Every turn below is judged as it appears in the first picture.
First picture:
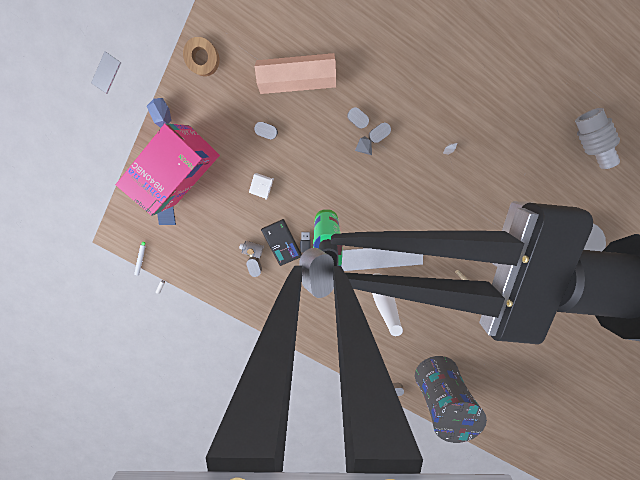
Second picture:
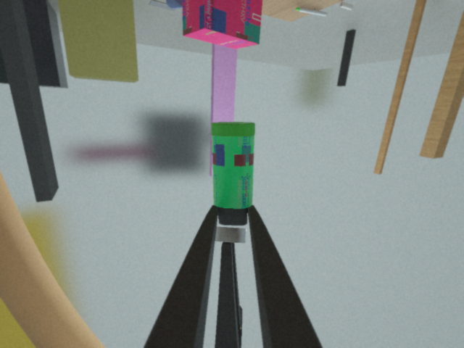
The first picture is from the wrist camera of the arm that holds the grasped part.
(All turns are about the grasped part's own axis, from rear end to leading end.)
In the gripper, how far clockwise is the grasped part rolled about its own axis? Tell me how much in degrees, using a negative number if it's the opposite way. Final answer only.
-7
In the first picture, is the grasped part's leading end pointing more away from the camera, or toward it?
Away
